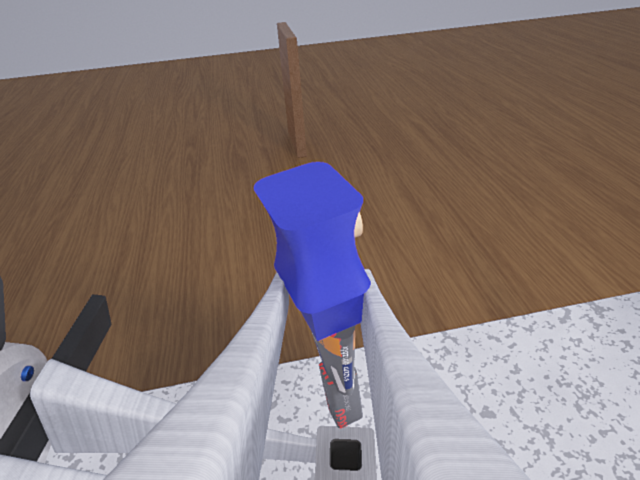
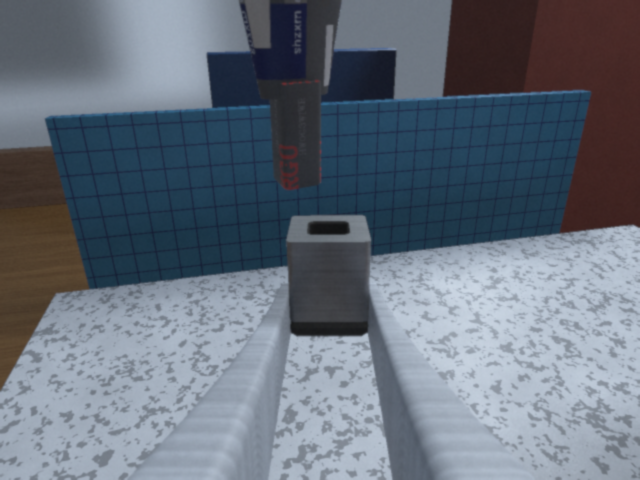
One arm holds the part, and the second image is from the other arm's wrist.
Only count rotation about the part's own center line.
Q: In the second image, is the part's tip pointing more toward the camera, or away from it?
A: Away
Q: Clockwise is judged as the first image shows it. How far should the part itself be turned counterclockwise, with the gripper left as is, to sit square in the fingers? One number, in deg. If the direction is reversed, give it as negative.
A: -24
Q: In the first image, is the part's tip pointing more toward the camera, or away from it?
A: Away
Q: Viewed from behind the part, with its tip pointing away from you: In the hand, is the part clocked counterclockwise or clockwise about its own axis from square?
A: Counterclockwise
